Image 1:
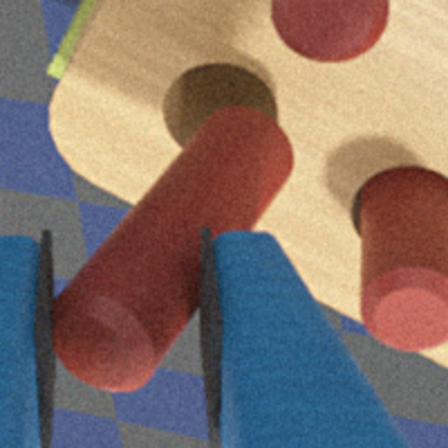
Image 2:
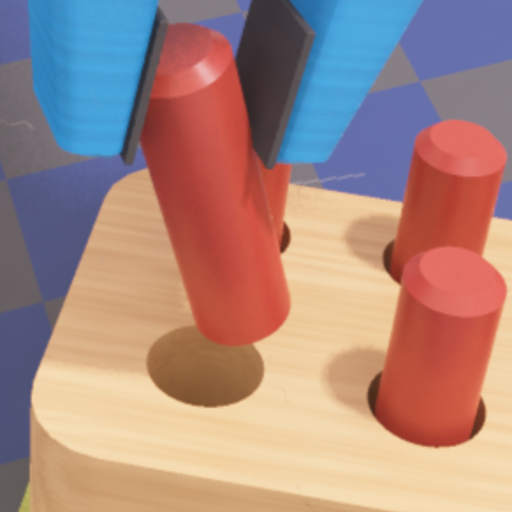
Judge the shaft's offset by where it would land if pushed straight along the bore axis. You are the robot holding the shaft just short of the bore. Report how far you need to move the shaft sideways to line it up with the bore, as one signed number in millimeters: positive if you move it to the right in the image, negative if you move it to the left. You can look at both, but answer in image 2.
-5 mm

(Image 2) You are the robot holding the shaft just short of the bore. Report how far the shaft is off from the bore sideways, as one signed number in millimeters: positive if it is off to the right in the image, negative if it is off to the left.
+5 mm

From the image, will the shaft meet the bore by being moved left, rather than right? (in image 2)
Yes

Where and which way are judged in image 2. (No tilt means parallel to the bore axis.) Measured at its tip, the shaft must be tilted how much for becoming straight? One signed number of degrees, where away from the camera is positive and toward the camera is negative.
-8°

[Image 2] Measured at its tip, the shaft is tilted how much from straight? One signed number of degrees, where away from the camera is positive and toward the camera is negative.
+8°

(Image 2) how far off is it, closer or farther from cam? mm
farther, 2 mm

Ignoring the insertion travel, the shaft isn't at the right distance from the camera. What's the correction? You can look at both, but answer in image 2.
Bring it closer to the camera.

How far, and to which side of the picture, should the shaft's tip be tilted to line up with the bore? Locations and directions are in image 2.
16° to the left
